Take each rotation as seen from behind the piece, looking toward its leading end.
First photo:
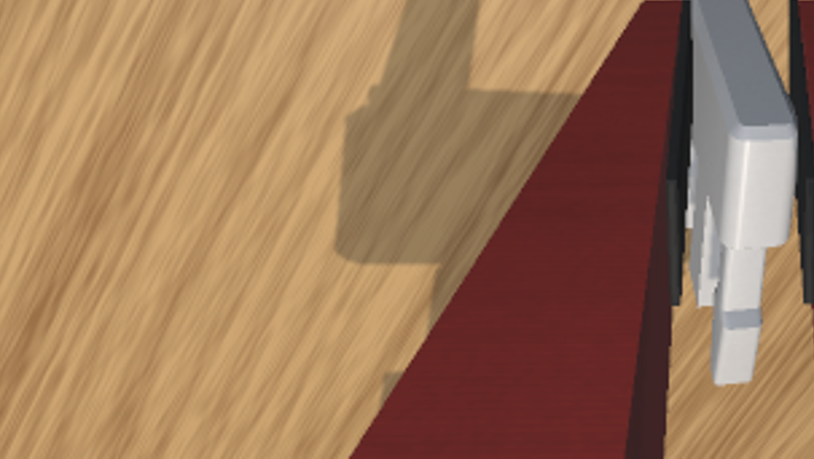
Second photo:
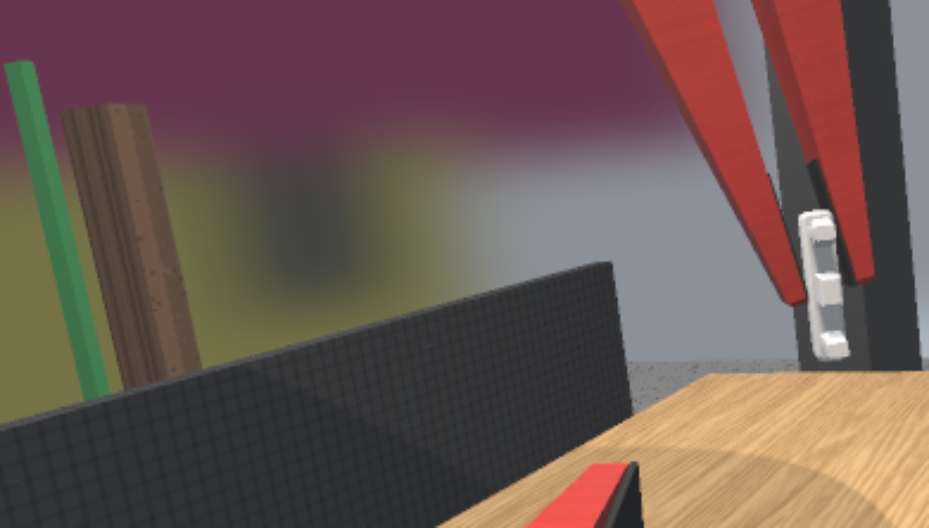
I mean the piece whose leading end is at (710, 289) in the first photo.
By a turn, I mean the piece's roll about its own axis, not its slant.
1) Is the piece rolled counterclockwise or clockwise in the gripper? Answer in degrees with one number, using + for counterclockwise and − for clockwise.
12
